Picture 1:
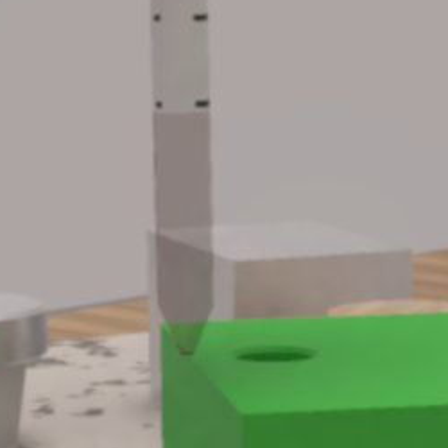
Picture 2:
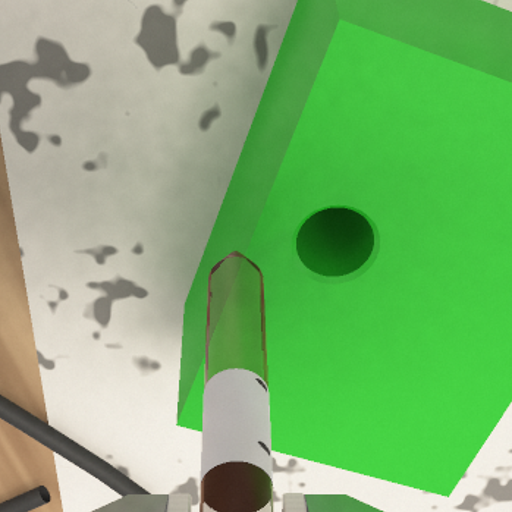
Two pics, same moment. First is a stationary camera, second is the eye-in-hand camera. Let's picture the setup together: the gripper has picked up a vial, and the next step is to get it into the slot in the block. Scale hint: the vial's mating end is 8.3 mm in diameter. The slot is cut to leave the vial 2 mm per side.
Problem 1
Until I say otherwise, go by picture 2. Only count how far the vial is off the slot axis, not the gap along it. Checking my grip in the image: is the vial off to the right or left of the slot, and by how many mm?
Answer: Left, 15.5 mm
